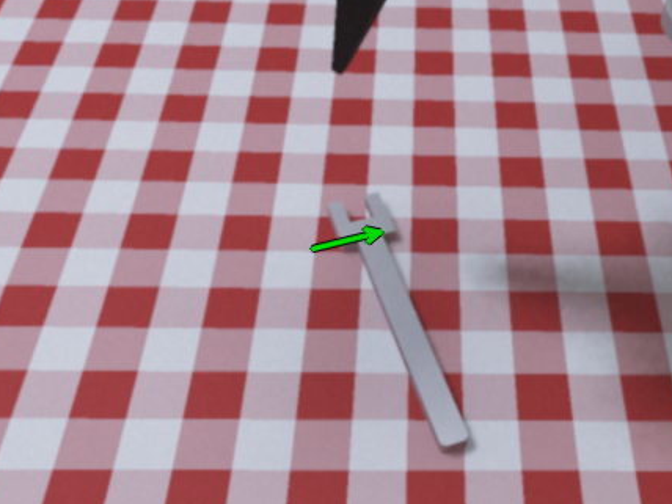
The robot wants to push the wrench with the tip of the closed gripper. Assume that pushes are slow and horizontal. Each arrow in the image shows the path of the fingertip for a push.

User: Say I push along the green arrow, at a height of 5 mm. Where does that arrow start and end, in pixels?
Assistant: From (313, 248) to (379, 232)

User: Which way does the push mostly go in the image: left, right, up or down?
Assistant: right

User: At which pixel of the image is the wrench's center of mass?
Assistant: (394, 300)

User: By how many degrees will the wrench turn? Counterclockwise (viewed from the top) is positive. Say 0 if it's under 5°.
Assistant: -17
